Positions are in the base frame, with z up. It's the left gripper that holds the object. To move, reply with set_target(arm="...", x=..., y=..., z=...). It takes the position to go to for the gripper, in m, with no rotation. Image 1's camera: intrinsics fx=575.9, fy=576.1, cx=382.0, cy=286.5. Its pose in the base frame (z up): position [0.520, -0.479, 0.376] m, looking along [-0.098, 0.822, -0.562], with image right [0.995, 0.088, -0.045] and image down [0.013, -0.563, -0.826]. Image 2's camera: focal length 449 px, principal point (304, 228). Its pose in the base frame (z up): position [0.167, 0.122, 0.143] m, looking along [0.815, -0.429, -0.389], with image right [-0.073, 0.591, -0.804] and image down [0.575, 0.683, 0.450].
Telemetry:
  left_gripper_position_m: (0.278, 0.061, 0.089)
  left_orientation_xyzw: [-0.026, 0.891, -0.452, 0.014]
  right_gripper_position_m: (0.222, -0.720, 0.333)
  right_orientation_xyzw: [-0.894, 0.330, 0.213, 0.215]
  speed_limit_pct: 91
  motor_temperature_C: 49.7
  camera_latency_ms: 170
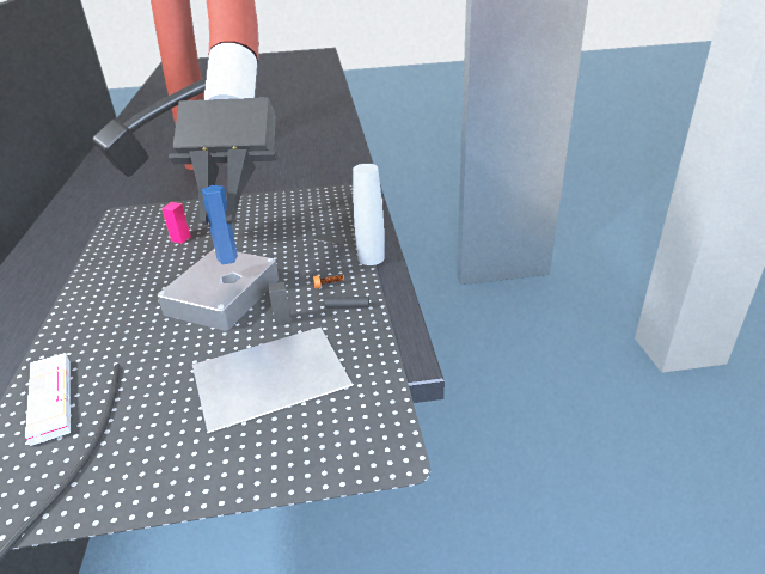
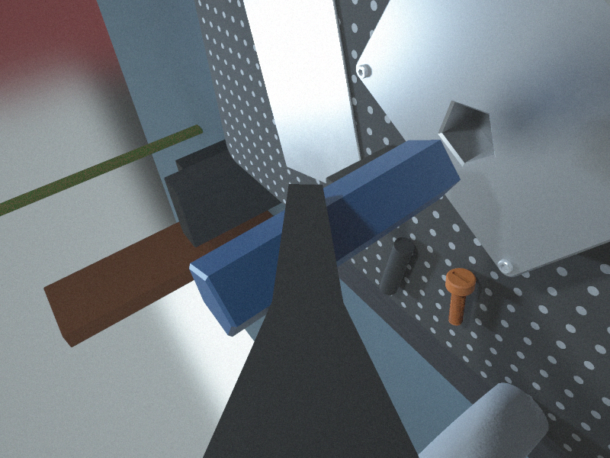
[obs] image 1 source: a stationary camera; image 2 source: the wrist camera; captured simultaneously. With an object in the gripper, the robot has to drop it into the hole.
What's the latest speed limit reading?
91%

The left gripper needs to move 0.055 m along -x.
set_target(arm="left", x=0.223, y=0.061, z=0.089)
